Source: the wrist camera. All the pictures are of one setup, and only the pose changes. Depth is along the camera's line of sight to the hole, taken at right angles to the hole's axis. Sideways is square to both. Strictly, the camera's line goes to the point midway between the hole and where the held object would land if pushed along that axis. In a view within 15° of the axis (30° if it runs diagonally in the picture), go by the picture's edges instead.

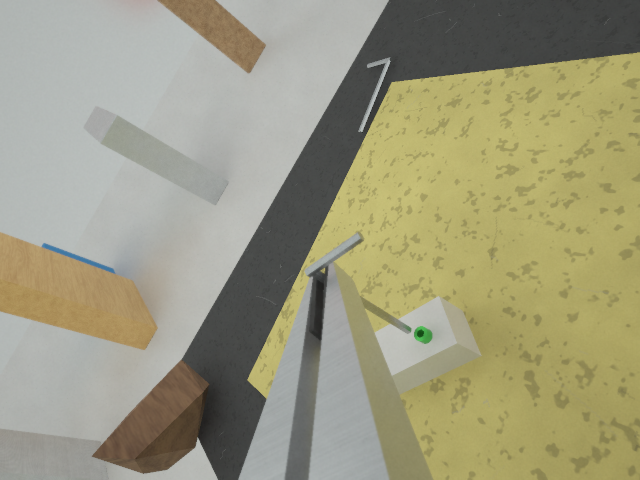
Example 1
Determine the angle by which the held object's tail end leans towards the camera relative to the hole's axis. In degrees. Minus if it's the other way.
0

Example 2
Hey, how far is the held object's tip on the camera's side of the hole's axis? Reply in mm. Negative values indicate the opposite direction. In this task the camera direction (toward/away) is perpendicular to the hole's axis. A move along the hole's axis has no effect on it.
-5.4

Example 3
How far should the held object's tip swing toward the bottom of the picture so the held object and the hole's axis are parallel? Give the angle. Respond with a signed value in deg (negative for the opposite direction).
-3

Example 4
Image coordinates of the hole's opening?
(420, 333)

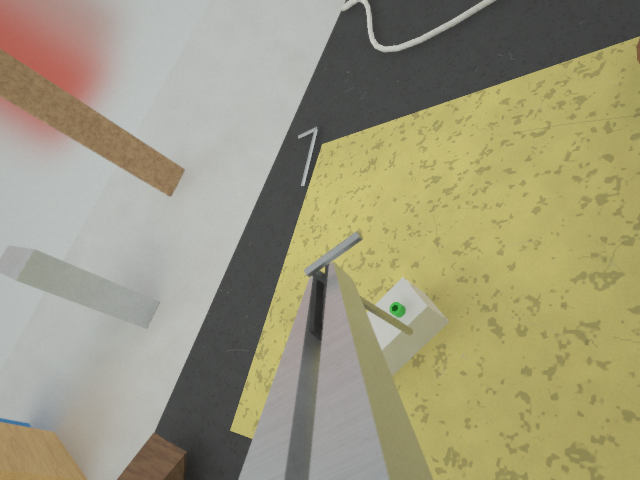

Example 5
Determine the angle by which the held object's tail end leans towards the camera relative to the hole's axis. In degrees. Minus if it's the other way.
-1

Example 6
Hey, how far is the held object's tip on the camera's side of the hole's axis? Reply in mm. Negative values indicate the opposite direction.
23.4

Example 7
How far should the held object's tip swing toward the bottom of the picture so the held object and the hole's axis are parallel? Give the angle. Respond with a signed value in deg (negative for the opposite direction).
0

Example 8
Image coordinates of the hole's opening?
(395, 308)

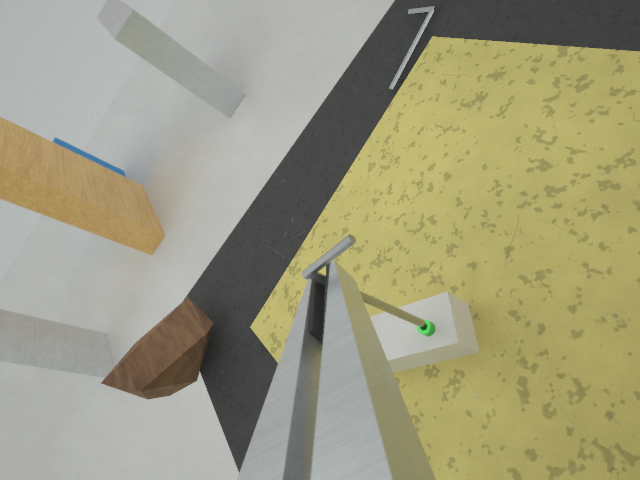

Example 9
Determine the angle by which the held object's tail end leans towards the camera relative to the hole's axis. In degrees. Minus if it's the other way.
-9

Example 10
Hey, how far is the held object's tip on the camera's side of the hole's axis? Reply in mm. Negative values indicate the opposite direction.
1.6

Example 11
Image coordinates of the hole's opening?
(423, 326)

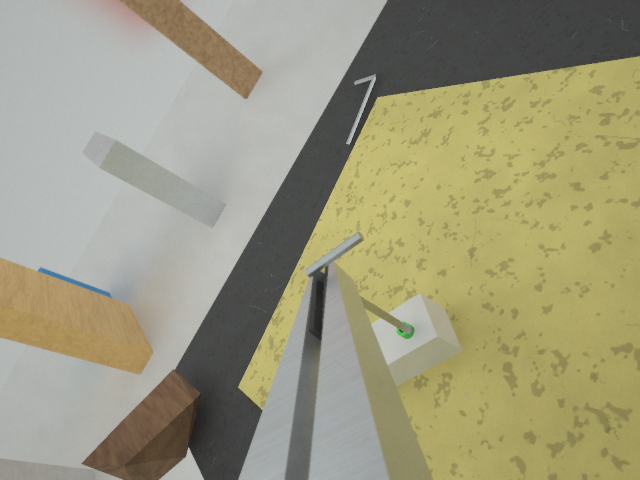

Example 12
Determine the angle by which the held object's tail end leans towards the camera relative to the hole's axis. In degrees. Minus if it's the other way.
1

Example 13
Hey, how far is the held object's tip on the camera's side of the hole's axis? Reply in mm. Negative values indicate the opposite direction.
3.8

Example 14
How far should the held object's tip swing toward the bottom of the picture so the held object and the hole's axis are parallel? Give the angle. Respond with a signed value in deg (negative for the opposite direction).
-2

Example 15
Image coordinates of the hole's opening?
(402, 328)

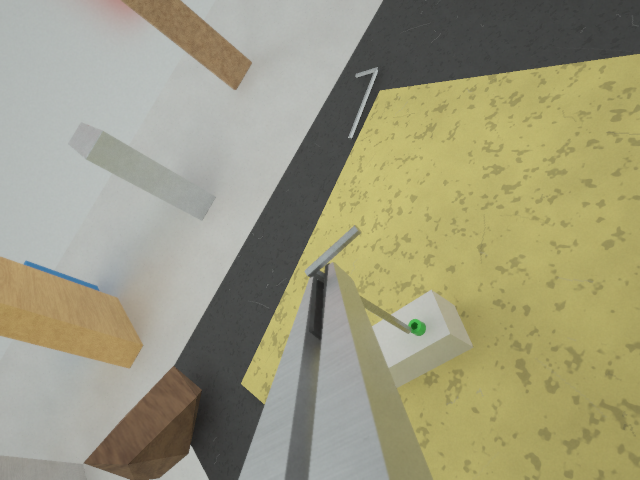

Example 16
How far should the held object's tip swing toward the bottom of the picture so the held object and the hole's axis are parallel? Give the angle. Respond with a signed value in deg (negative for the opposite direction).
-2

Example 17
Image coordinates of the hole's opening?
(414, 325)

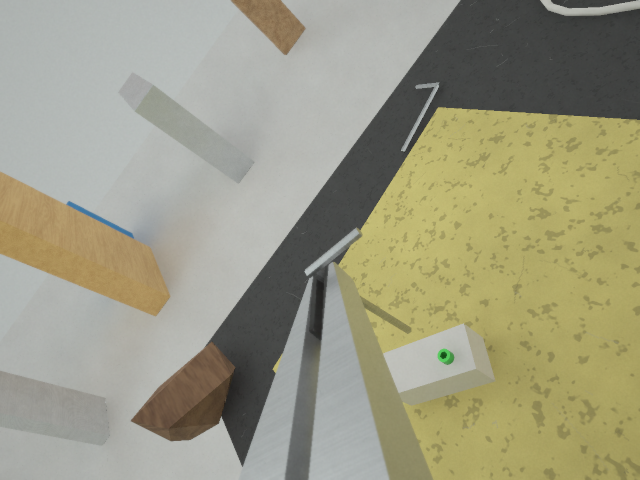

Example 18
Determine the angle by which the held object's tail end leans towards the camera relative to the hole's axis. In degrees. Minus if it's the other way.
0

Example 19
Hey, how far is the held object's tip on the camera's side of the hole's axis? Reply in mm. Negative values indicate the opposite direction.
0.1

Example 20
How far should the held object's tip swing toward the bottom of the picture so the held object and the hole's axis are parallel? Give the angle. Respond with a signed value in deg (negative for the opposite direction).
0

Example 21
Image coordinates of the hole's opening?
(443, 355)

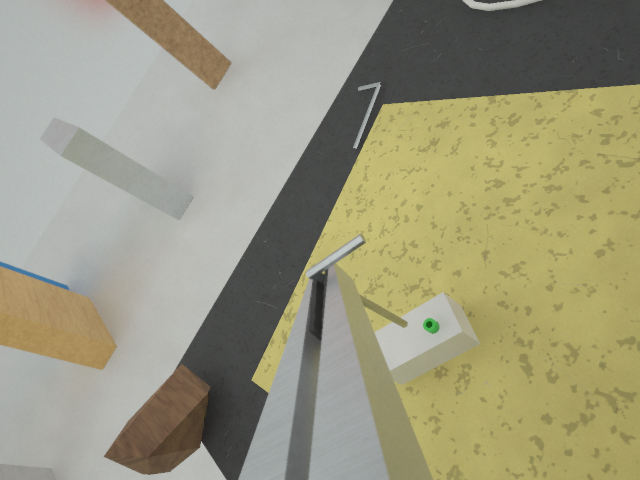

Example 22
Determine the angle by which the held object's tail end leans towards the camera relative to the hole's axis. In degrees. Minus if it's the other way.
1

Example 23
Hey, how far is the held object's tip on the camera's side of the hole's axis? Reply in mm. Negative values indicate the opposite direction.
5.2

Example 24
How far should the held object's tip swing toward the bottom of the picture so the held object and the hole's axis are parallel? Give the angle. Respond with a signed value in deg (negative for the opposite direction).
1

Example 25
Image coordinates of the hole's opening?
(429, 324)

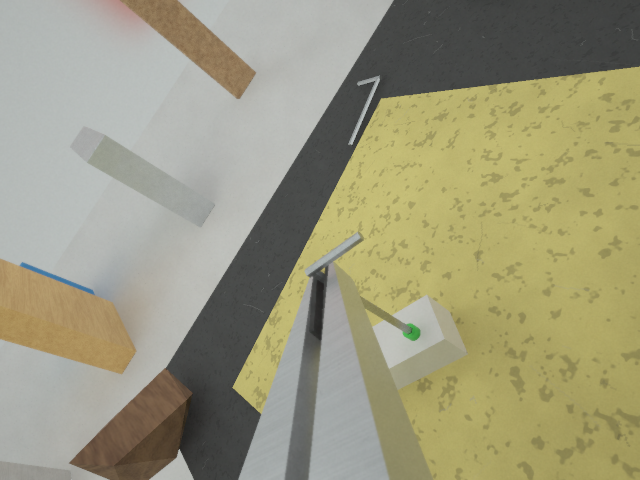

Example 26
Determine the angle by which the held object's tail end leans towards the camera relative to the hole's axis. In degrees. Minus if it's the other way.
0

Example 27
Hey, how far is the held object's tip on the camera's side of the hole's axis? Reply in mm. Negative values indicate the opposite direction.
0.0

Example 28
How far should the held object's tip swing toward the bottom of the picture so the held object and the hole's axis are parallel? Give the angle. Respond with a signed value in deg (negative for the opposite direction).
0

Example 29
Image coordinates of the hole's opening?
(408, 330)
